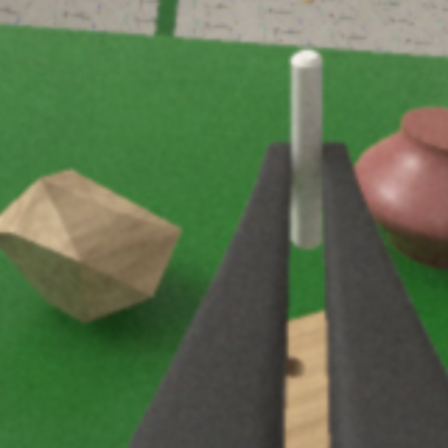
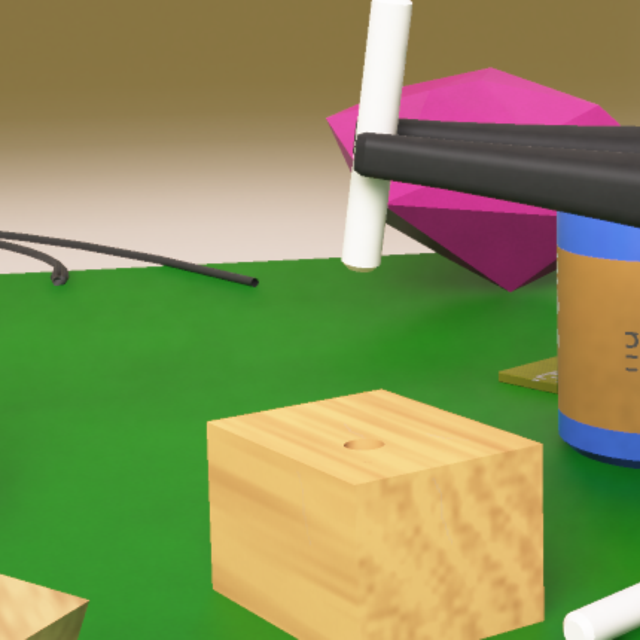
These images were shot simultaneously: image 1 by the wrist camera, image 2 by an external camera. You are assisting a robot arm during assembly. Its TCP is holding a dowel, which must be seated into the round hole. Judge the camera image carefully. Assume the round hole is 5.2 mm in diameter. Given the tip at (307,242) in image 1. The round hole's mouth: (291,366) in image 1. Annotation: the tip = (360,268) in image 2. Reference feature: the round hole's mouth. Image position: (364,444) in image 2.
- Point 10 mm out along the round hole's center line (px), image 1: (298,313)
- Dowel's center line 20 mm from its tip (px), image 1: (307,138)
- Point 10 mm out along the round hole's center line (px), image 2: (362,368)
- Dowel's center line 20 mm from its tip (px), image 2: (378,114)
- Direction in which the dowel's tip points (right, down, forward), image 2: [-0.12, 0.96, 0.25]
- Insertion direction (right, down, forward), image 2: [0.02, 0.99, 0.13]
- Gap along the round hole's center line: 23.0 mm
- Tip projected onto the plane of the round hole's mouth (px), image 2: (364,444)
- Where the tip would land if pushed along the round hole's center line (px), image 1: (291,366)

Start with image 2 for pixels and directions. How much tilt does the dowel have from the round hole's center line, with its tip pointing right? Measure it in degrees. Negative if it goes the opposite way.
-8

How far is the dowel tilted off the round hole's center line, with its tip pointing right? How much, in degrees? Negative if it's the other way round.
-8

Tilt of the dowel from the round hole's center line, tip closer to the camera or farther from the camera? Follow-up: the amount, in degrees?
7 degrees farther

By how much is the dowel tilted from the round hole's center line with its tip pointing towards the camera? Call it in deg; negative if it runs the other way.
-7

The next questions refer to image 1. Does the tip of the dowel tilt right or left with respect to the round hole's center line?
Right
